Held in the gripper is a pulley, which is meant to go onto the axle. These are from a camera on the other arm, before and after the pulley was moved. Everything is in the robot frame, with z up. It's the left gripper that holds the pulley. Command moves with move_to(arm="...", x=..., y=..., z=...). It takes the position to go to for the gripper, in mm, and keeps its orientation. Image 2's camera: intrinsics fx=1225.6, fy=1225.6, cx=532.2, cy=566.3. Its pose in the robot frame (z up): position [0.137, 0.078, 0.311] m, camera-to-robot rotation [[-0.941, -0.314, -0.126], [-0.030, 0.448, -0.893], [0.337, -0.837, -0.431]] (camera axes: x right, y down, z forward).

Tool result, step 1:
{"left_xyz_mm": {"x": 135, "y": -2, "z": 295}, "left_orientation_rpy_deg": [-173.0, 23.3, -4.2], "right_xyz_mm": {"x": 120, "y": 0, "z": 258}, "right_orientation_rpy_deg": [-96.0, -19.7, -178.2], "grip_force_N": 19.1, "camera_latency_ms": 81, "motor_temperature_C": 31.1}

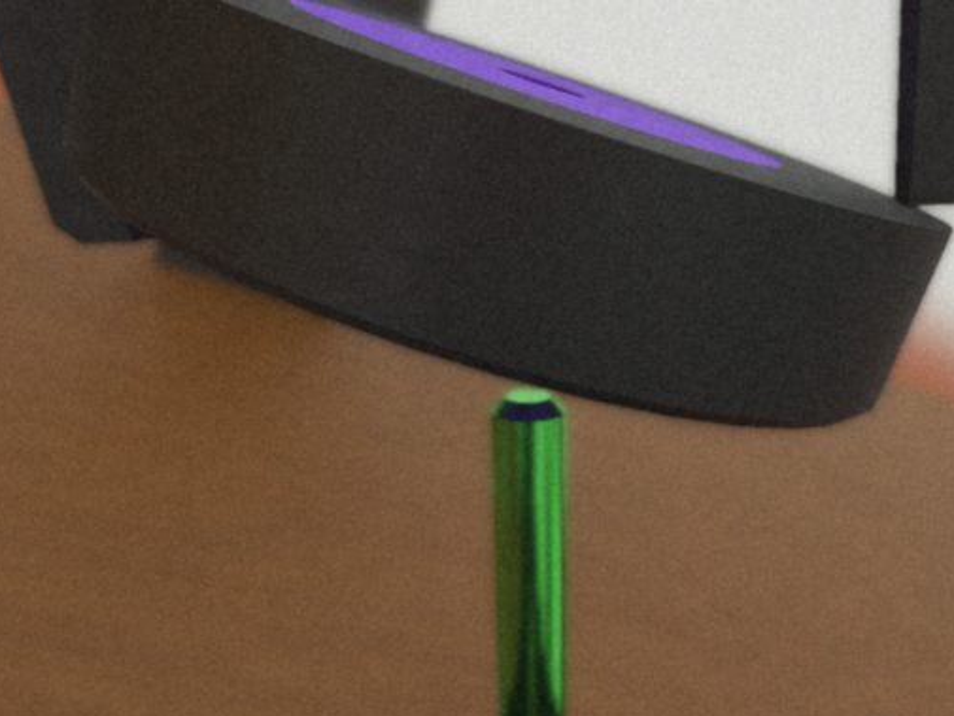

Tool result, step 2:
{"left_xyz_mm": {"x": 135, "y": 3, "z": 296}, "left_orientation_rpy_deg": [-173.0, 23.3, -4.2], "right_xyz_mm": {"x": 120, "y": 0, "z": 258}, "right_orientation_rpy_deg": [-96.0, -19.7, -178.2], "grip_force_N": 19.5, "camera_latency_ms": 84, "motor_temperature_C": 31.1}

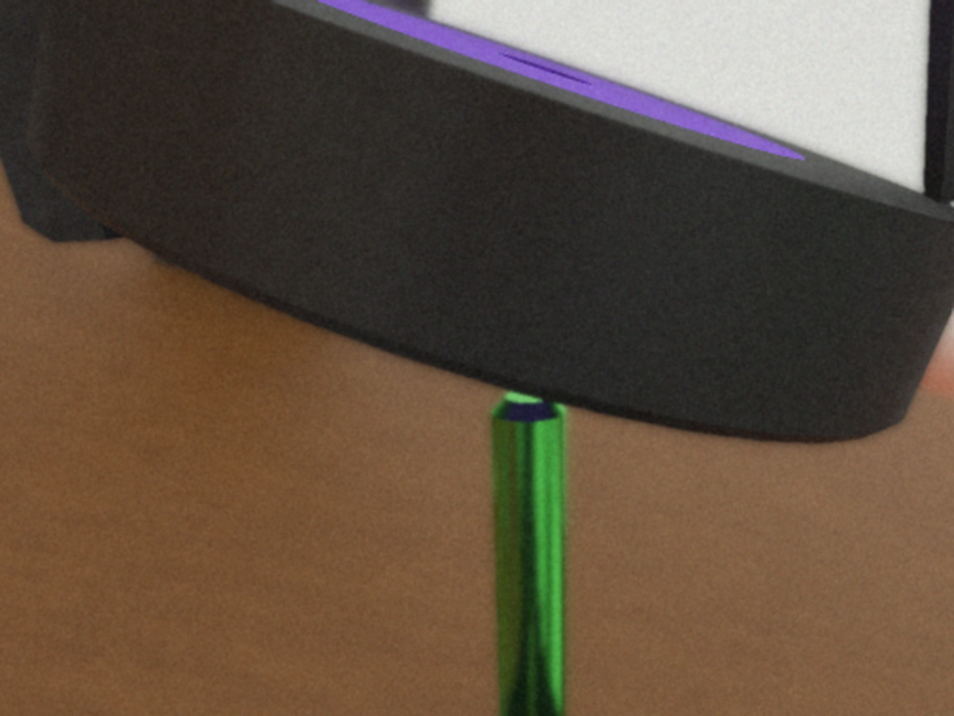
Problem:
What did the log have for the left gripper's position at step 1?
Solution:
{"x": 135, "y": -2, "z": 295}
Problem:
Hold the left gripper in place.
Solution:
move_to(arm="left", x=135, y=3, z=296)
